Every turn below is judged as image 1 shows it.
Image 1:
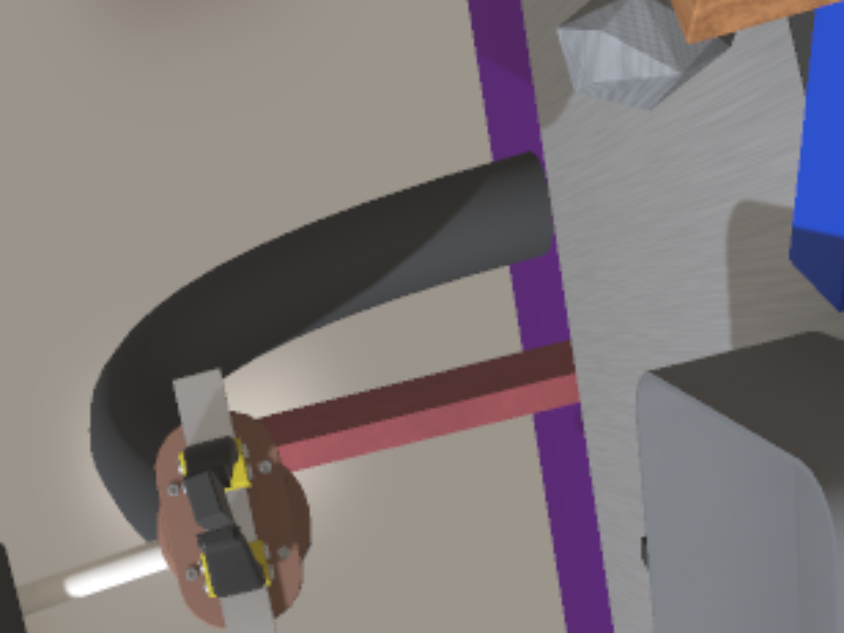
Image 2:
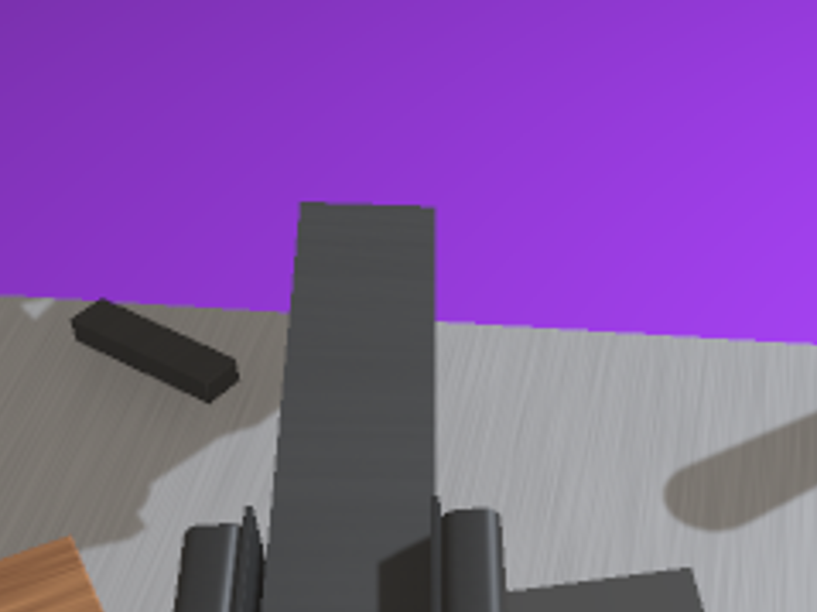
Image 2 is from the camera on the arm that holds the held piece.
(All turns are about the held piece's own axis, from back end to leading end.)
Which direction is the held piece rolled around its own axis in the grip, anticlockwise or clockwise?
Anticlockwise
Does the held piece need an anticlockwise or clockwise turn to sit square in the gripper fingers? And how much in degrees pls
Clockwise, 6°
